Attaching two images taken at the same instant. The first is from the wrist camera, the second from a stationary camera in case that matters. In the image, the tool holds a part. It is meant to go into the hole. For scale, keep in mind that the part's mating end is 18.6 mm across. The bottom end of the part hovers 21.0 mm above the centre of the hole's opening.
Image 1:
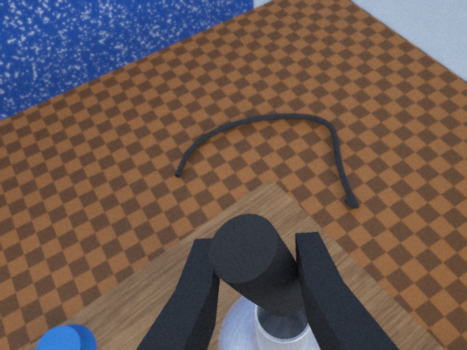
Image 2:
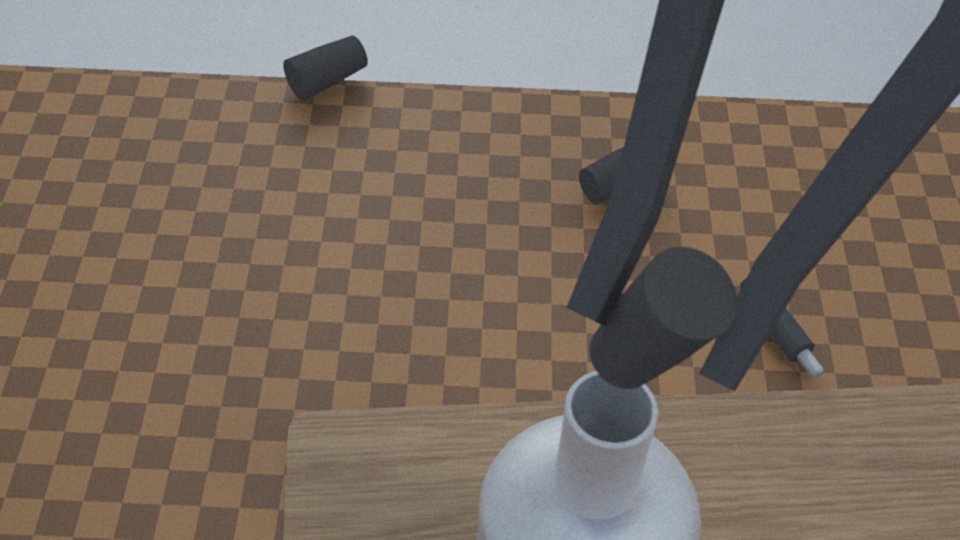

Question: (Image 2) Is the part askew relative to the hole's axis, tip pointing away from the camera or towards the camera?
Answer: Away
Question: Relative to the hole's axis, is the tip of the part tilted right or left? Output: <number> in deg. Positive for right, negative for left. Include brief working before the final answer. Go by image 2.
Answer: Tip at (622, 355)
30 mm back along its center line: (682, 300)
If it were straight, that would be at (641, 268)
The difference has a component of 46.4 px right
At about 5.12 px/mm, that's 46.4 / 5.12 = 9.1 mm
Its back end leans asin(9.1 / 30) = 18° that way, so its tip points left
Answer: -18
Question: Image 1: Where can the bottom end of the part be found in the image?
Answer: (284, 292)
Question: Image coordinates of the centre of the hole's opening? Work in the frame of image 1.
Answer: (283, 311)
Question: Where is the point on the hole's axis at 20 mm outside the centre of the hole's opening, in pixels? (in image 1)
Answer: (283, 292)
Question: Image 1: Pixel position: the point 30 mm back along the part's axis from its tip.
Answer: (248, 253)
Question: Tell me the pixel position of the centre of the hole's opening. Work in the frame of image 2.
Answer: (611, 407)
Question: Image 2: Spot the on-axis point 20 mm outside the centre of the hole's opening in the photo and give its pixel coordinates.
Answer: (622, 358)
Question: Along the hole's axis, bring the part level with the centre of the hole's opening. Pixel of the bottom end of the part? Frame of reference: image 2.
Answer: (611, 406)
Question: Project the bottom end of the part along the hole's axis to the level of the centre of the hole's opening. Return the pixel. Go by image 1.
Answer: (283, 311)
